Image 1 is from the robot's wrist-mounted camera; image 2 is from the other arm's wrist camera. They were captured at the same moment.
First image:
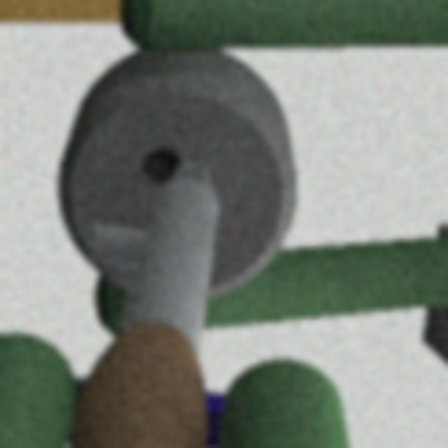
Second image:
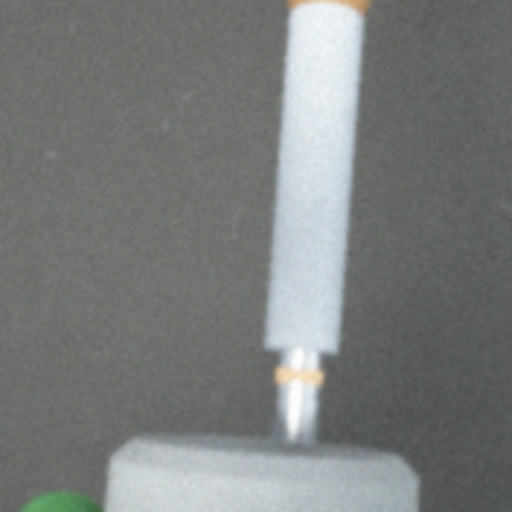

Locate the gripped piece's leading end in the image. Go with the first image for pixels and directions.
(193, 178)
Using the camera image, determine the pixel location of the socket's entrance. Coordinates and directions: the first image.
(163, 166)
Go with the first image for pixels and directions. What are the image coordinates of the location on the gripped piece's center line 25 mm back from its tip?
(173, 269)
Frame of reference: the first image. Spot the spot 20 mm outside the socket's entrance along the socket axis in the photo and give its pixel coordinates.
(155, 236)
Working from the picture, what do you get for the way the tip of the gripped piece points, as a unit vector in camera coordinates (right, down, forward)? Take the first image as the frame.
[0.08, -0.18, 0.98]
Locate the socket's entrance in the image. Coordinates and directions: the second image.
(302, 447)
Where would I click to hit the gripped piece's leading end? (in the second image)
(293, 445)
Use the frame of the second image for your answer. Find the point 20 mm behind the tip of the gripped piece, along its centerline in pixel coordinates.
(309, 237)
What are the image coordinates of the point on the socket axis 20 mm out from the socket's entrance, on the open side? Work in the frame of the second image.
(317, 244)
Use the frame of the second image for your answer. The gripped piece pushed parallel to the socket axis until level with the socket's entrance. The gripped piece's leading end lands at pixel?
(293, 448)
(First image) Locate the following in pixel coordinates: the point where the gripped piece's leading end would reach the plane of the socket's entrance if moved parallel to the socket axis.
(193, 177)
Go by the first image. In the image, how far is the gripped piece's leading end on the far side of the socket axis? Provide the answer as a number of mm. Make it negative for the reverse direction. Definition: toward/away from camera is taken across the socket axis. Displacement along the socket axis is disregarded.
+1.0
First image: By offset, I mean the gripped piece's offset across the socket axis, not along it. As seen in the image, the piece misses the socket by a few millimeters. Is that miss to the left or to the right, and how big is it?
To the right, 3.6 mm
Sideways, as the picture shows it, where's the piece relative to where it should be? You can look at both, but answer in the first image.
Too far right
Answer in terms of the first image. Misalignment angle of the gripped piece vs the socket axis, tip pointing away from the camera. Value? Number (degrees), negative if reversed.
0
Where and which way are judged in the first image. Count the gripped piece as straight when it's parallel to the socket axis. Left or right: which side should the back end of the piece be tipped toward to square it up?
Right
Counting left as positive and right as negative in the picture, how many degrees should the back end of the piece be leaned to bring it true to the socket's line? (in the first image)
-4°
